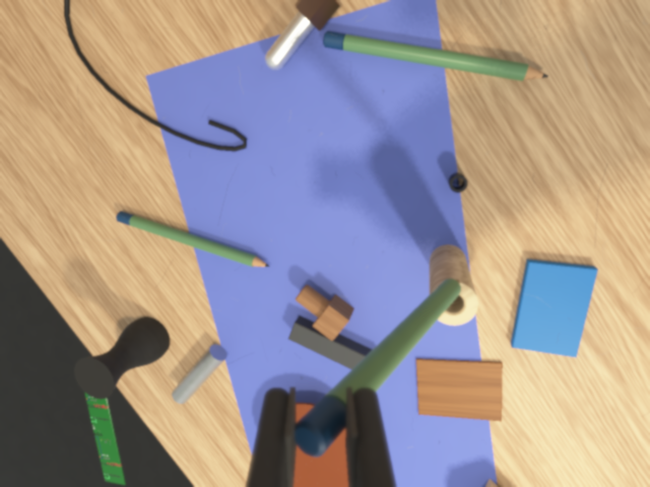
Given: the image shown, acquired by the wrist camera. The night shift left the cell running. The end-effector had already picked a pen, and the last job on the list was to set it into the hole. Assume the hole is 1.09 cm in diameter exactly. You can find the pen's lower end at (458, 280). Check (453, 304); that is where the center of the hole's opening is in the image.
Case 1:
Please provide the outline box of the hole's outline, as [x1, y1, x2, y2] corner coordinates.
[442, 294, 464, 313]
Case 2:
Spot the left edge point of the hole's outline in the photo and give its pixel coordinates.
(442, 305)
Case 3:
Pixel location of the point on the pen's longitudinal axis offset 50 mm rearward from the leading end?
(423, 316)
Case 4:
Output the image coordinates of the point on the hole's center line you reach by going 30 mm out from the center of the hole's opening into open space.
(456, 331)
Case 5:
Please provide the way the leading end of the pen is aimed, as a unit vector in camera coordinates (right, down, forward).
[0.54, -0.22, 0.81]
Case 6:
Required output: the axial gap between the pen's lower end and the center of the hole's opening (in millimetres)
2 mm
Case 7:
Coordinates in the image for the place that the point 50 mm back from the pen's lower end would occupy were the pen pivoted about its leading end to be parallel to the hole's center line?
(466, 325)
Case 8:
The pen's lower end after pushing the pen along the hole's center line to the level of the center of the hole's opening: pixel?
(458, 279)
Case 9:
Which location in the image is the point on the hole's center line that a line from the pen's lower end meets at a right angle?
(453, 305)
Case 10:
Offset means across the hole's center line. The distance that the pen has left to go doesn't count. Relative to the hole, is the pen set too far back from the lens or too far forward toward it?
Too far forward toward the lens, 13 mm.
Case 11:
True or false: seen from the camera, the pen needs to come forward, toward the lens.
False
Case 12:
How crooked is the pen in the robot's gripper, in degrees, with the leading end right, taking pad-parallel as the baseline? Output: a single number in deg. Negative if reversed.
+33
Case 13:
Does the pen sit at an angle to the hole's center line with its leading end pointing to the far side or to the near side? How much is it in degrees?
far side, 5 degrees
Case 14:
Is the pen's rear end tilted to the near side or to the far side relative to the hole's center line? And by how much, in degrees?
near side, 5 degrees
